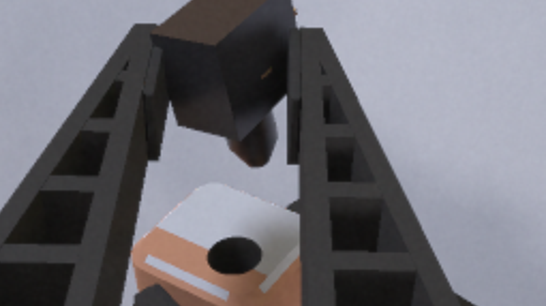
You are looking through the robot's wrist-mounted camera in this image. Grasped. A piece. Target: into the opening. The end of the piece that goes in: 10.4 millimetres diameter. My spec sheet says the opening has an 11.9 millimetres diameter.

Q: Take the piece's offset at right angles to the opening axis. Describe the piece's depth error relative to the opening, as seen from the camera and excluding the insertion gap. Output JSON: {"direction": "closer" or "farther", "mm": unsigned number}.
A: {"direction": "farther", "mm": 4.9}

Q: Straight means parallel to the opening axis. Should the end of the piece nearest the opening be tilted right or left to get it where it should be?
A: left

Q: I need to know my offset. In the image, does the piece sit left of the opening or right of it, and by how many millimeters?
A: Right of it, 6.8 mm

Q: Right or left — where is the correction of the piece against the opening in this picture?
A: Left

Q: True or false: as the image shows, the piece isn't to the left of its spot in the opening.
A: True
